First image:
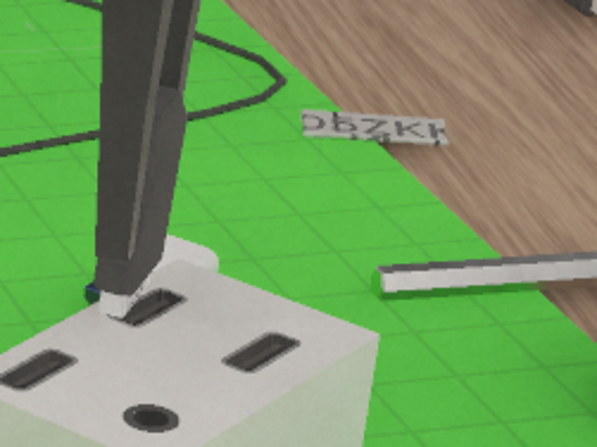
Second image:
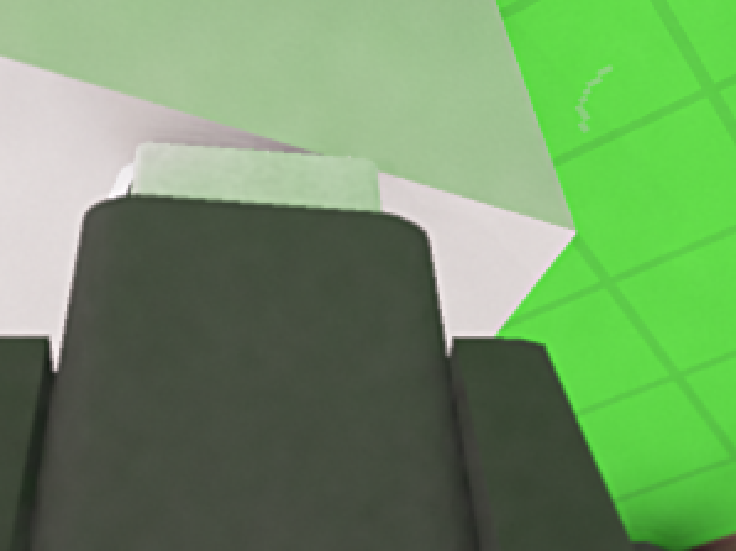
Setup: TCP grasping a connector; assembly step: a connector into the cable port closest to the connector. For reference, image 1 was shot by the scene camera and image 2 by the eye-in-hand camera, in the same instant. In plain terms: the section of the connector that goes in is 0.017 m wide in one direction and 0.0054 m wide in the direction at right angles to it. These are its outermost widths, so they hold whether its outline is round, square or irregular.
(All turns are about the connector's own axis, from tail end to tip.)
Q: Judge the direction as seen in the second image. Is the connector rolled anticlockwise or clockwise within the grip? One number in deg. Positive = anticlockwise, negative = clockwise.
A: -5
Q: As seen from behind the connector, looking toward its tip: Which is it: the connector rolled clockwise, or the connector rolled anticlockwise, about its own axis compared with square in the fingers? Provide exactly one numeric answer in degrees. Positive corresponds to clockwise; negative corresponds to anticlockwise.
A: 5
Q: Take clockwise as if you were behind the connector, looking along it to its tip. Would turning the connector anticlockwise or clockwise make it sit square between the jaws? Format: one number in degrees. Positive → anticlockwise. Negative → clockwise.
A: 5
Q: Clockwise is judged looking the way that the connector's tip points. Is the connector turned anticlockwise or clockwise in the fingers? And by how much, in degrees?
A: clockwise, 5 degrees
